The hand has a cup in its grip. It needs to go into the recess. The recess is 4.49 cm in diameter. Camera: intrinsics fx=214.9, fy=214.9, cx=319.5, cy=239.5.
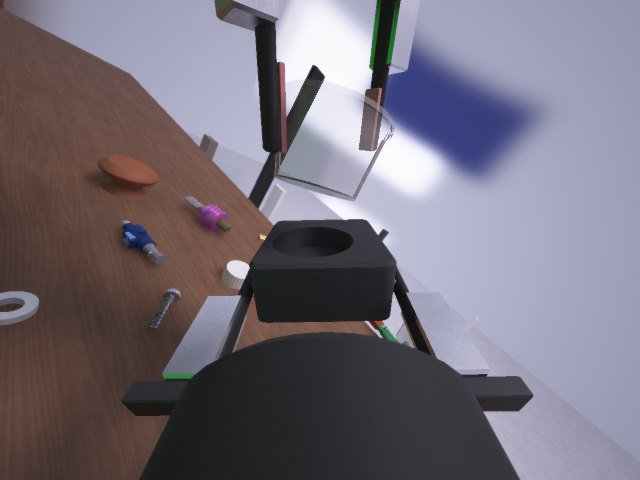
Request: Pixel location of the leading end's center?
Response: x=315, y=189
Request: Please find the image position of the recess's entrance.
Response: x=313, y=239
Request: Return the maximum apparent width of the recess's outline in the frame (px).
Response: 81
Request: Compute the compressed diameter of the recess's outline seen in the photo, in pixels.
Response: 30
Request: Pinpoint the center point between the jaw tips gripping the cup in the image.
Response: x=329, y=151
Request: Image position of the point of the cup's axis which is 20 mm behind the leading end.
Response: x=326, y=149
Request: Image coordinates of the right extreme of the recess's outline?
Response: x=352, y=238
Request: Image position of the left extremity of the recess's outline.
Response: x=272, y=240
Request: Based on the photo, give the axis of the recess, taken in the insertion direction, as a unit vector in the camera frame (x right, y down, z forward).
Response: [0.02, 0.93, 0.37]
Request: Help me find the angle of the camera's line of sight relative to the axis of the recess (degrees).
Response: 68
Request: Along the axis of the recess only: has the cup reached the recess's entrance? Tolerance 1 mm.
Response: No
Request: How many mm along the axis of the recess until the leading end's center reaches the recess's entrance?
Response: 27.7 mm
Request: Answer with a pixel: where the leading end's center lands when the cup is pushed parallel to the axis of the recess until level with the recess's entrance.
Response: x=316, y=240
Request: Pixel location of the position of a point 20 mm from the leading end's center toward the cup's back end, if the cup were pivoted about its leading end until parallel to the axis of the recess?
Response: x=314, y=146
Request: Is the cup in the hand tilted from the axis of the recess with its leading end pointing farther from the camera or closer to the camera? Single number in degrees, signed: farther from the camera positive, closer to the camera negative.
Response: -12
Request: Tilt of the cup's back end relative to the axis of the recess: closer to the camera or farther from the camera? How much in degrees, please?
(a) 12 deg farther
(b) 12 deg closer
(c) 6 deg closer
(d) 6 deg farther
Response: a
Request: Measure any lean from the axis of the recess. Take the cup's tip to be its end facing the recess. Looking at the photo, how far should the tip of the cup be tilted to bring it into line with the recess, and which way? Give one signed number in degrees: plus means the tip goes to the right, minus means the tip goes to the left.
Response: 18°
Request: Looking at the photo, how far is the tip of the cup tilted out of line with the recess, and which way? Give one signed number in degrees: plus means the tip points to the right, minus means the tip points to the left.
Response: -18°
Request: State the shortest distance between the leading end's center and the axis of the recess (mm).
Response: 2.4
